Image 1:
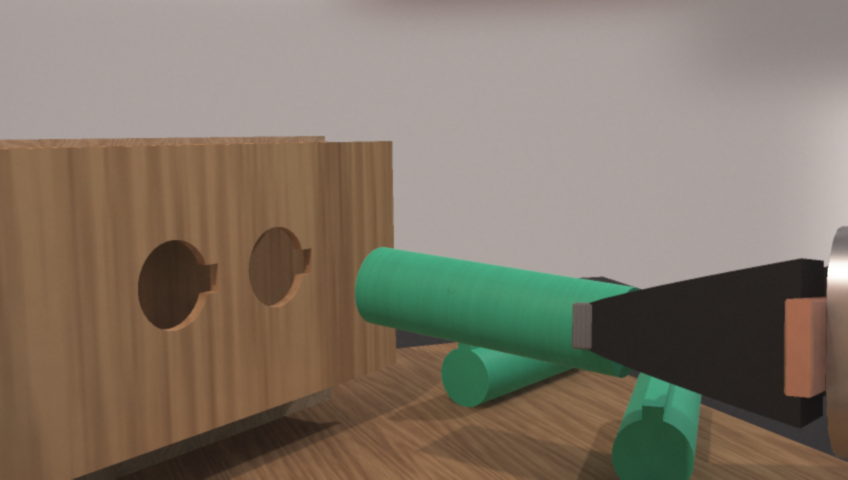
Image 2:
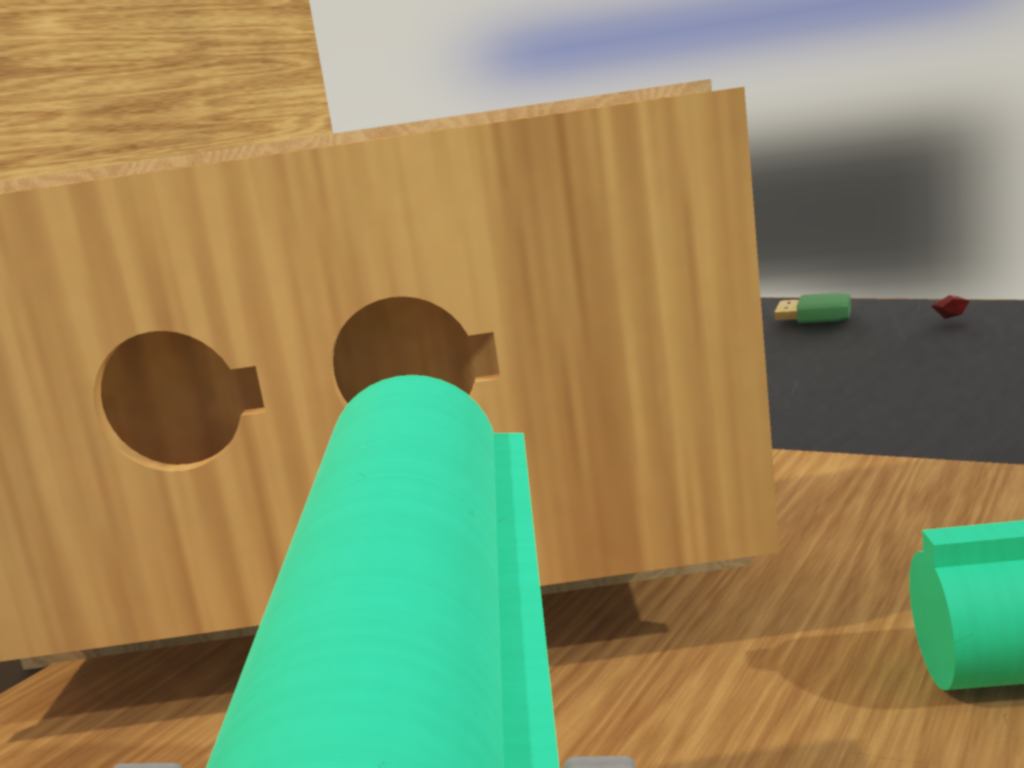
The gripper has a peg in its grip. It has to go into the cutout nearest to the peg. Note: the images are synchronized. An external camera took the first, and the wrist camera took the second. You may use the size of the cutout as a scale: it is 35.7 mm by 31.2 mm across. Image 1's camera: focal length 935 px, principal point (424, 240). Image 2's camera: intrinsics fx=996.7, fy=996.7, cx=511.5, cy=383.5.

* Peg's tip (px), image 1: (379, 285)
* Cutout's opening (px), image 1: (277, 267)
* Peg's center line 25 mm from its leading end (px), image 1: (436, 296)
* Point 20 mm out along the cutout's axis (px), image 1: (317, 270)
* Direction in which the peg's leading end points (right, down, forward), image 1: [-0.82, -0.12, 0.55]
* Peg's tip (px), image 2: (414, 453)
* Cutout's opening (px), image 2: (403, 368)
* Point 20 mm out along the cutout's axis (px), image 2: (395, 393)
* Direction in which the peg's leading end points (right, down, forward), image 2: [-0.03, -0.33, 0.94]
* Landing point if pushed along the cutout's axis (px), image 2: (428, 385)
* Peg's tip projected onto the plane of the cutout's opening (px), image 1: (286, 276)
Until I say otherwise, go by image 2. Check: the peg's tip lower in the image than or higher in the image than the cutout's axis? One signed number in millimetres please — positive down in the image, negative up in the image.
3.6
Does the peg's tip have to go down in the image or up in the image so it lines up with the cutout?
Up
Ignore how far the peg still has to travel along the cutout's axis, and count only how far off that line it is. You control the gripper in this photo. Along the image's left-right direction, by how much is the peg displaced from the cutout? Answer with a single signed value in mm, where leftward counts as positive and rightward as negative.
-5.2 mm
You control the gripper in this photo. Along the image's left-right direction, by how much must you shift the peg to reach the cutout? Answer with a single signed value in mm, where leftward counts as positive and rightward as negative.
+5.2 mm
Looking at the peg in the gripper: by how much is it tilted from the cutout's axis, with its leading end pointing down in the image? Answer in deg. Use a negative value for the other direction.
-4.3
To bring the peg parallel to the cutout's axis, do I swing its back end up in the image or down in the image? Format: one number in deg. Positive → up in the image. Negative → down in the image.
4.3
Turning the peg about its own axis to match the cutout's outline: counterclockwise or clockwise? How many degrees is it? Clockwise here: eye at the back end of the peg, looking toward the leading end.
8.0° counterclockwise
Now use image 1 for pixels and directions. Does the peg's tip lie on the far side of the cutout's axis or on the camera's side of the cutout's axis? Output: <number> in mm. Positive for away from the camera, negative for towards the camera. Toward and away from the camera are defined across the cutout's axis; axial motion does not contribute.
5.4
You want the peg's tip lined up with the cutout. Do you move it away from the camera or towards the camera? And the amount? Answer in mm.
5.4 mm towards
